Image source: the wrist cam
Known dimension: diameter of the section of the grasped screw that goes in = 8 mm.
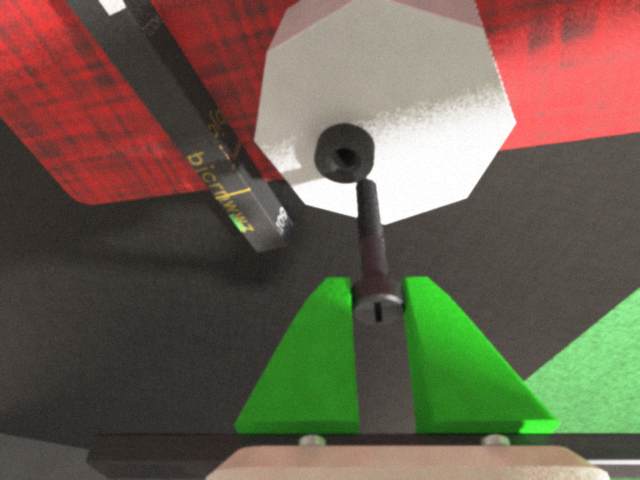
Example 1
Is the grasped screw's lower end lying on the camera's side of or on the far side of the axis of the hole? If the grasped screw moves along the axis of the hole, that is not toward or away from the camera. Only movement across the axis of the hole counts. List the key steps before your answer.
Tip at [366, 186], hole at [344, 161]
Gap along the axis ≈ 7.1 mm
Pushed straight in, it lands at [367, 173]
Its miss has a component of 9.9 px away from the camera
Scale that way ≈ 2.2 px/mm
Offset = 9.9 / 2.2 = 4.5 mm
=> Far side
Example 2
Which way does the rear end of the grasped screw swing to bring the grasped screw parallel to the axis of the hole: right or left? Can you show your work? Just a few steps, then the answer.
Tip at [366, 186]
50 mm back along its center line: [377, 306]
If it were straight, that would be at [356, 303]
The difference has a component of 21.7 px right
At about 3.63 px/mm, that's 21.7 / 3.63 = 6.0 mm
Its rear end leans asin(6.0 / 50) = 7° that way, so its tip points left
=> Left
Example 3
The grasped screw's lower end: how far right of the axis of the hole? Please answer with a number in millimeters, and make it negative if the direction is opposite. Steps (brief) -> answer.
Tip at [366, 186], hole at [344, 161]
Gap along the axis ≈ 7.1 mm
Pushed straight in, it lands at [367, 173]
Its miss has a component of 24.2 px right
Scale that way ≈ 2.77 px/mm
Offset = 24.2 / 2.77 = 8.7 mm
=> 8.7
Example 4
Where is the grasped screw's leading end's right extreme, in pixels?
[376, 186]
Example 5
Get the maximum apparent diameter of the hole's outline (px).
25
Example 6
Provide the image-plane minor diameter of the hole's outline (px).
20
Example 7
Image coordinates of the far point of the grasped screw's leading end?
[364, 194]
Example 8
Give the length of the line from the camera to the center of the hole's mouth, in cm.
15.9 cm
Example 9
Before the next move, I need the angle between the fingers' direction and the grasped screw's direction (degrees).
0
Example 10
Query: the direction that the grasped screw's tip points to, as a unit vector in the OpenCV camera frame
[0.00, -0.74, 0.67]
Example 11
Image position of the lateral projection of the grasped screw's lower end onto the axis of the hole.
[342, 173]
